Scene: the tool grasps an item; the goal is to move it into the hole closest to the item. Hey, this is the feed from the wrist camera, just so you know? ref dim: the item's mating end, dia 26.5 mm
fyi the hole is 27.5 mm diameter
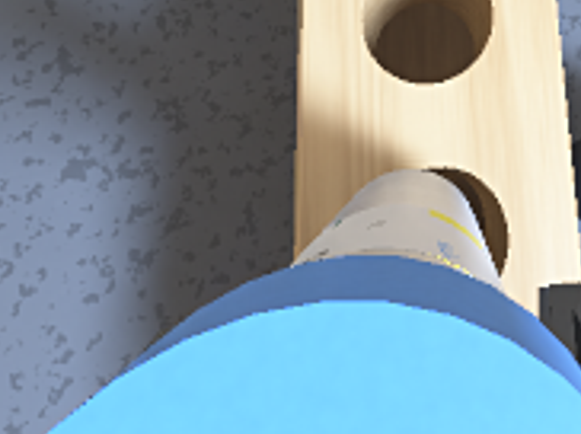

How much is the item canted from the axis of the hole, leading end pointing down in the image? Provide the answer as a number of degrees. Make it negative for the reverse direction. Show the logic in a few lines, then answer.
Leading end at (405, 245)
50 mm back along its center line: (394, 303)
If it were straight, that would be at (402, 276)
The difference has a component of 27.8 px down in the image
At about 8.77 px/mm, that's 27.8 / 8.77 = 3.2 mm
Its tail end leans asin(3.2 / 50) = 4° that way, so its leading end points up in the image
=> -4
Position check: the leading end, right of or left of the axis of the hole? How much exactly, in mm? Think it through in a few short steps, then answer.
Leading end at (405, 245), hole at (437, 243)
Gap along the axis ≈ 5.4 mm
Pushed straight in, it lands at (406, 243)
Its miss has a component of 31.4 px left
Scale that way ≈ 5.29 px/mm
Offset = 31.4 / 5.29 = 5.9 mm
=> Left, 5.9 mm
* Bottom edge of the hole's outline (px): (432, 326)
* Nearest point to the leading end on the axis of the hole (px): (438, 245)
